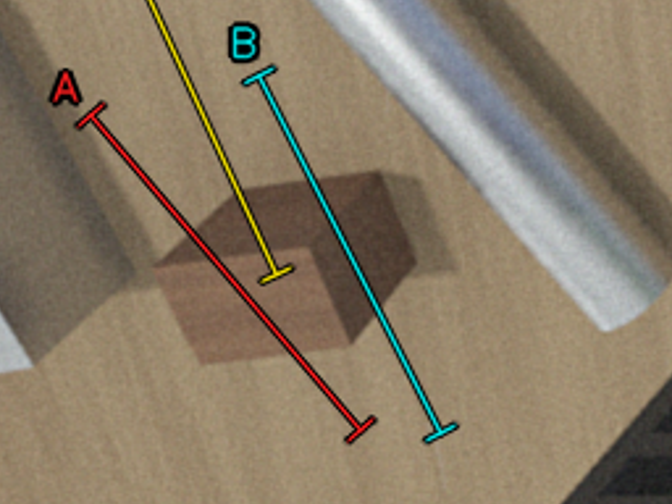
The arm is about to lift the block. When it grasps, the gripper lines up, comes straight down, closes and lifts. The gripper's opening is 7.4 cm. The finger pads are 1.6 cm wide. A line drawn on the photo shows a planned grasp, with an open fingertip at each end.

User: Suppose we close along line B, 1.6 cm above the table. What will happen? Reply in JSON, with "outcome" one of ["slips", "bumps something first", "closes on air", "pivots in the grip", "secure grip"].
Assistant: {"outcome": "secure grip"}
